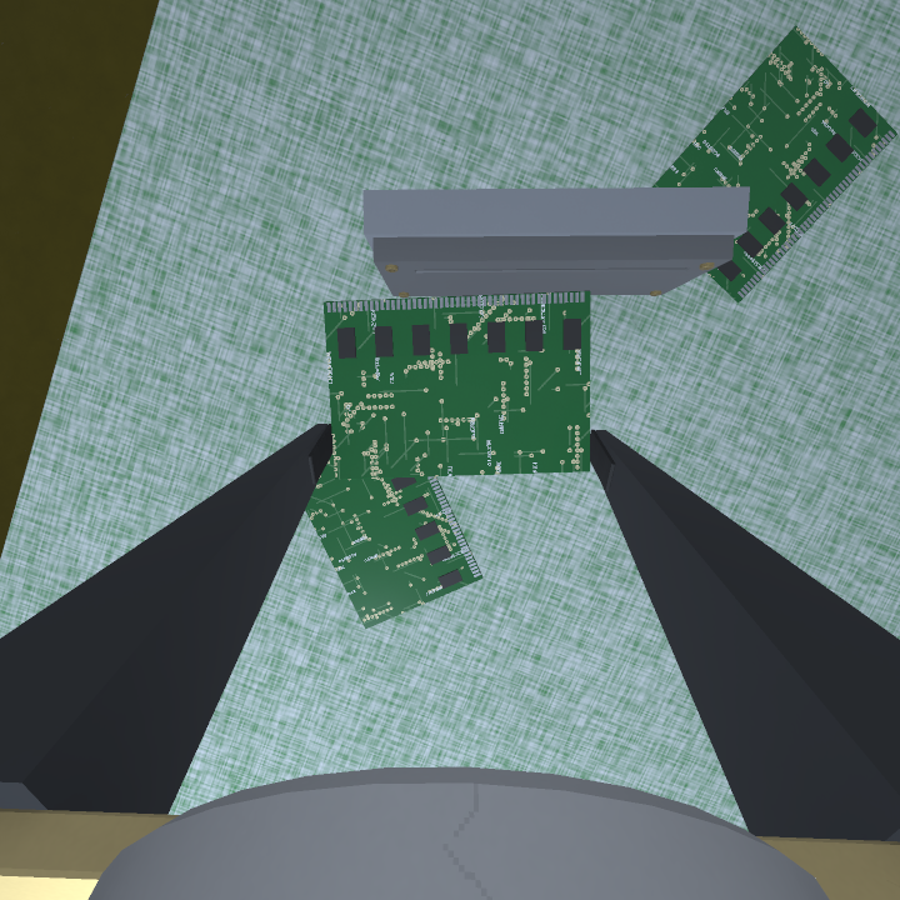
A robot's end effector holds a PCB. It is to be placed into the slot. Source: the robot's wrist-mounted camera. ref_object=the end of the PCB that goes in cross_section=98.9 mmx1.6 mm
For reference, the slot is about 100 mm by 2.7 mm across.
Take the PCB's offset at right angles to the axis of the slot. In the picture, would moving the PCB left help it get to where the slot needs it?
No
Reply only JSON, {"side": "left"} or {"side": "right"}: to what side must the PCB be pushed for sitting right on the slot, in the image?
{"side": "right"}
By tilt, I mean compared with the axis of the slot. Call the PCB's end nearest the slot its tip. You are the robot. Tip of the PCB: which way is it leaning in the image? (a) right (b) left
b
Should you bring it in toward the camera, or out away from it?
Out away from it
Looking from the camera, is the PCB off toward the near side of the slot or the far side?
Near side
